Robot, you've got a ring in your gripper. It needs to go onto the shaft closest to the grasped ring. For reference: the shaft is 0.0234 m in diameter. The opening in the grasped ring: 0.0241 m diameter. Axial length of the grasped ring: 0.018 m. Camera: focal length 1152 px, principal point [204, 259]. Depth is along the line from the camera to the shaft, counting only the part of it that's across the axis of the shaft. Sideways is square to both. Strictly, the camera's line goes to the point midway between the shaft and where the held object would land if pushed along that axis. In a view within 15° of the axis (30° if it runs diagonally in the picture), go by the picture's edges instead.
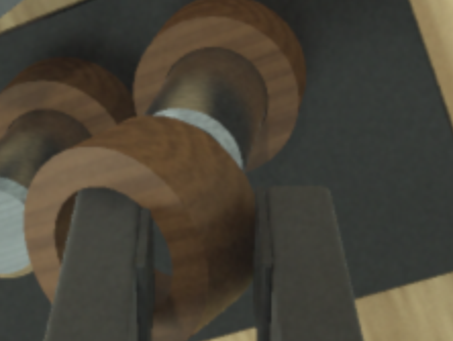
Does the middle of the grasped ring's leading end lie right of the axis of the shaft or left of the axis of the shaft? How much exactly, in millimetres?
Right, 2.1 mm
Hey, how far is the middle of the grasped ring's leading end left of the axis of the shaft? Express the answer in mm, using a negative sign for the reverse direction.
-2.1
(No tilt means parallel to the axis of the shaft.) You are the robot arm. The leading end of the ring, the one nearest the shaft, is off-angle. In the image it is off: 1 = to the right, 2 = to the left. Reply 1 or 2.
1
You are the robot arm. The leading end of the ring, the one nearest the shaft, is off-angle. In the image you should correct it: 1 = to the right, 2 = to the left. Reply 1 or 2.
2
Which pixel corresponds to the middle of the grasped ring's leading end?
[171, 216]
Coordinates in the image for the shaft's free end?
[181, 169]
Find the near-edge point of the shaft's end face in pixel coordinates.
[200, 127]
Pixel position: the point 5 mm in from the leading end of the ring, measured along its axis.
[155, 226]
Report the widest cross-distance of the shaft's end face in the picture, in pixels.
100 px
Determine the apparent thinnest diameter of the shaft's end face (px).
90 px
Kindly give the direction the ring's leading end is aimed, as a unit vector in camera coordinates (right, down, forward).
[0.52, -0.38, 0.76]
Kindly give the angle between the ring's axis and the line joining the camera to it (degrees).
40.4°
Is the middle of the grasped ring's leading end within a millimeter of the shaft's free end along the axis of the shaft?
No
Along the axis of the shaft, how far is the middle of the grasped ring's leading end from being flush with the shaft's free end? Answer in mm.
20.6 mm
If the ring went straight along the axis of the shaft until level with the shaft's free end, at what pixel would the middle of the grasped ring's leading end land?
[192, 171]
